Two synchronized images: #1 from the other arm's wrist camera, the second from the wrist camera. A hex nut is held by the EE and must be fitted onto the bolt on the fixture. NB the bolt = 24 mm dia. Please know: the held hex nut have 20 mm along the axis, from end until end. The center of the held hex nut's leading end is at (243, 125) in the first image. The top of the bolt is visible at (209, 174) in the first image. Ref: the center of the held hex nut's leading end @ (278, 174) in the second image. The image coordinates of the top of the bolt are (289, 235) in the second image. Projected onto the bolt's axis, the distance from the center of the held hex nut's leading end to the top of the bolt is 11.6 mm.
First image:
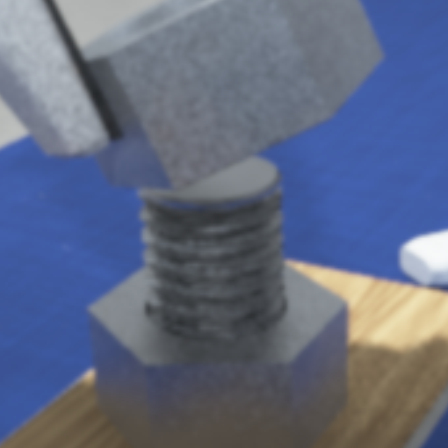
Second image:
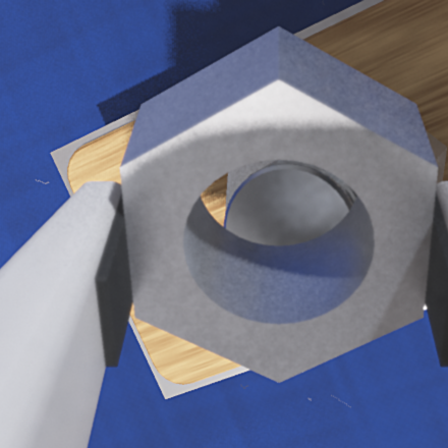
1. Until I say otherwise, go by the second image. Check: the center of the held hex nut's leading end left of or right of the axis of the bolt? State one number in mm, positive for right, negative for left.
1.7
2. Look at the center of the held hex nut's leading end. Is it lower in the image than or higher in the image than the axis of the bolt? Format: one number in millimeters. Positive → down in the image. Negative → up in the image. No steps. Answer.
-11.9
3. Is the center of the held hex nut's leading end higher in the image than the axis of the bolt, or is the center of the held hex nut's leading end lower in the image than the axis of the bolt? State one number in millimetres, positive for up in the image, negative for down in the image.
11.9
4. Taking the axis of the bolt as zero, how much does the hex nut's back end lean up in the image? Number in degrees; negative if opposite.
-17
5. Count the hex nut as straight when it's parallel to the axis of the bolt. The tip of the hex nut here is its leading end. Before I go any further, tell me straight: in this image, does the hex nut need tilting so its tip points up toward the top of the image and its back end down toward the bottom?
No
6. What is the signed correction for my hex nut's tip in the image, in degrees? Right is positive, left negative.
16°
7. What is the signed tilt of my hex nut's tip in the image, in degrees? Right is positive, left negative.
-16°
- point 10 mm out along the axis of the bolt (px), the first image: (206, 115)
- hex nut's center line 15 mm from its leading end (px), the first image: (199, 34)
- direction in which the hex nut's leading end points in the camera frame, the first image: [0.46, 0.86, 0.20]
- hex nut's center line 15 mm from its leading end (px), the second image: (278, 225)
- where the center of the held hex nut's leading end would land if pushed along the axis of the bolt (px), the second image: (299, 162)
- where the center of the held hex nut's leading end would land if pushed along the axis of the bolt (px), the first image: (246, 197)
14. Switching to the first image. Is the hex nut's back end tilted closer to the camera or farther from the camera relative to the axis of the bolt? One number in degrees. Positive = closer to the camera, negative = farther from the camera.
-5
